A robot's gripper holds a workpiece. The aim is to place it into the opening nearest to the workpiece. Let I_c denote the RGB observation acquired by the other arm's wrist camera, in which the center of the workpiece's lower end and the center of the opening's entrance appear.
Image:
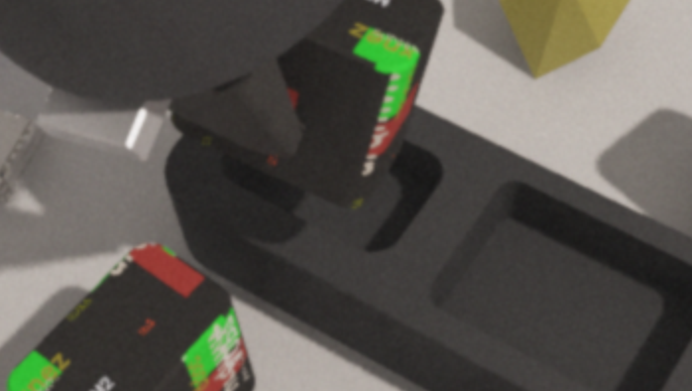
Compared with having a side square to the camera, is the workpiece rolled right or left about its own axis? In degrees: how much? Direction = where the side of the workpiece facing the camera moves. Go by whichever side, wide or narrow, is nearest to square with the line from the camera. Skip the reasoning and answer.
15° left
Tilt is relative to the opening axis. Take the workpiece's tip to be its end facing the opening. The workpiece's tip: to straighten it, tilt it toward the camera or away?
Away, by 8°.
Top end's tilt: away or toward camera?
away
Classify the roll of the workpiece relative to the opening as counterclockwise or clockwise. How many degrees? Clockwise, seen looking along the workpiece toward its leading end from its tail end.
10° counterclockwise
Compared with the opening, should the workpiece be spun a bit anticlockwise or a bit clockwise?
clockwise
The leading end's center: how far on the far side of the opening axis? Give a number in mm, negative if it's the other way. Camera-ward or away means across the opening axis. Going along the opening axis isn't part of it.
-7.3
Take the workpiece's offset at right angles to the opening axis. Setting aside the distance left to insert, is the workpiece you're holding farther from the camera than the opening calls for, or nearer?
Nearer
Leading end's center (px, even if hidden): [287, 132]
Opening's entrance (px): [331, 167]
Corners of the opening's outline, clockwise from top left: [283, 79], [454, 163], [383, 261], [209, 170]
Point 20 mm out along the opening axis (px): [322, 113]
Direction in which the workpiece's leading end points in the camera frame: [-0.23, 0.66, 0.72]
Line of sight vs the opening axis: 34°
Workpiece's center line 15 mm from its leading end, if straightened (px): [278, 87]
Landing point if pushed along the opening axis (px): [301, 201]
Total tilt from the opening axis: 19°
